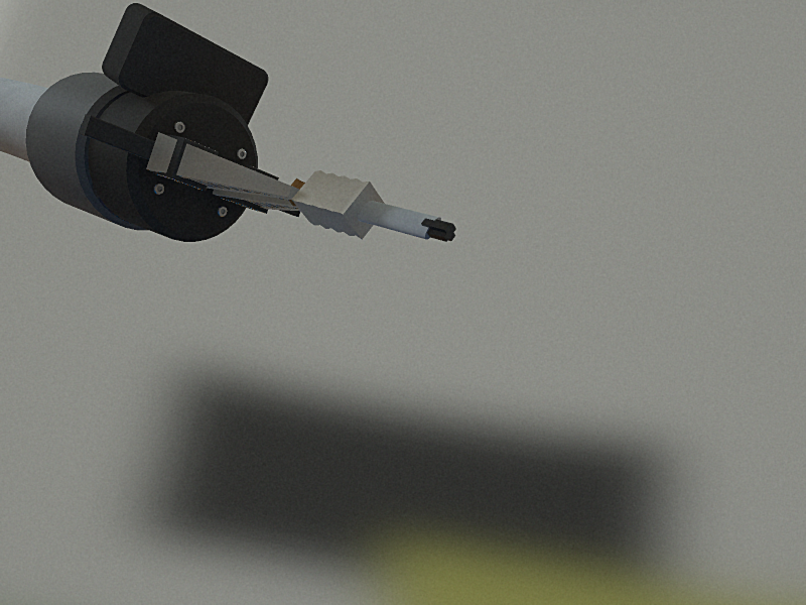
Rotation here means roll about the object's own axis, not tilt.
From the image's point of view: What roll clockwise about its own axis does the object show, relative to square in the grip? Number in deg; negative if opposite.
+25

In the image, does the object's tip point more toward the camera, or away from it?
Toward

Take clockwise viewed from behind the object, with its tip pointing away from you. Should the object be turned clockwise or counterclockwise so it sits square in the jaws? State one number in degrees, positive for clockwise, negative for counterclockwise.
+25

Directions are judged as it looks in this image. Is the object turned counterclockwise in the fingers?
No
